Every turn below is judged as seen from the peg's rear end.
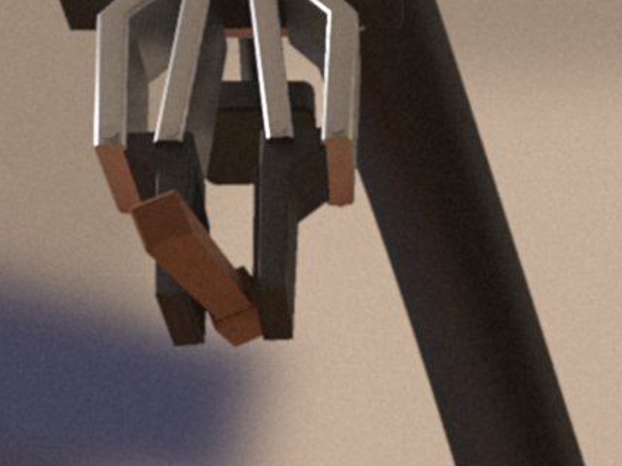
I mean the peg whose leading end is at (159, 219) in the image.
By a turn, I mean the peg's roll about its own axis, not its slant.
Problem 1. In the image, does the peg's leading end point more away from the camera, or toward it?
Toward

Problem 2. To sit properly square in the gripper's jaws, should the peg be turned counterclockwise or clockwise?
Counterclockwise

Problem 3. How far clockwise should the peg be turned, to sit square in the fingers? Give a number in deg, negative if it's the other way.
-19.8
